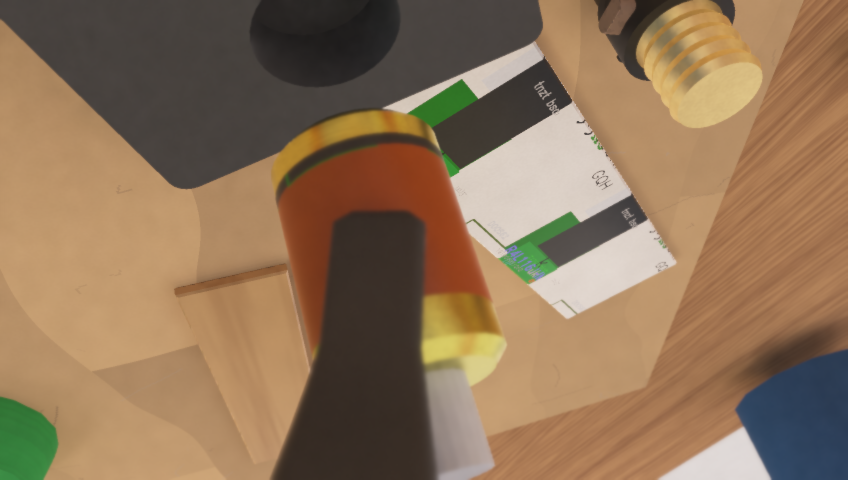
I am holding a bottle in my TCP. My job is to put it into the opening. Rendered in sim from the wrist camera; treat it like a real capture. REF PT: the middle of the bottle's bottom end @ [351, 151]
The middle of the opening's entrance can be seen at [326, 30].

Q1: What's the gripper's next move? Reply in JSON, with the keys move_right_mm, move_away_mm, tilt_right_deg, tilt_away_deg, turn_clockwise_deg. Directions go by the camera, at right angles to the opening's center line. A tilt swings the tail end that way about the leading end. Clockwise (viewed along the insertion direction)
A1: {"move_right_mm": 2.0, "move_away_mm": 3.6, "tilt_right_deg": 1, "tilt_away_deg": -9, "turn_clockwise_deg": 0}

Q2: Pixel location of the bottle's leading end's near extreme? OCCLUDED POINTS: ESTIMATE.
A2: [338, 113]

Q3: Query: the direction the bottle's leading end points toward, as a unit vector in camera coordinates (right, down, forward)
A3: [-0.28, -0.87, 0.41]

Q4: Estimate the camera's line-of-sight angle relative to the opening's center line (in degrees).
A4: 41

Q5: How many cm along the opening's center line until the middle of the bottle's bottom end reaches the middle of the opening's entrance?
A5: 3.04 cm

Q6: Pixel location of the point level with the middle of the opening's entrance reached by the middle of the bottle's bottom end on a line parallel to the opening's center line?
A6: [310, 17]
